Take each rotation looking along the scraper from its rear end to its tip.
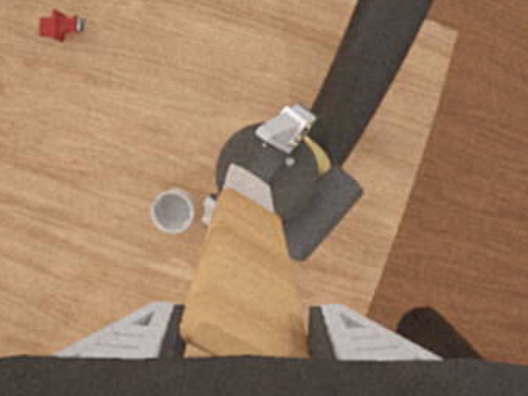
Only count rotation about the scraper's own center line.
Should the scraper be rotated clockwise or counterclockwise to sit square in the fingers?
counterclockwise
